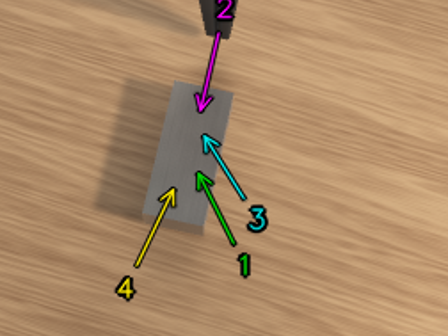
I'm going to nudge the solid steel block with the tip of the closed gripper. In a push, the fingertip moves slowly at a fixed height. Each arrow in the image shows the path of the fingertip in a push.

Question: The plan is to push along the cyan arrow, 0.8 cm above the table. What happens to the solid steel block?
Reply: It slides, and turns counterclockwise by about 20° (seen from above).
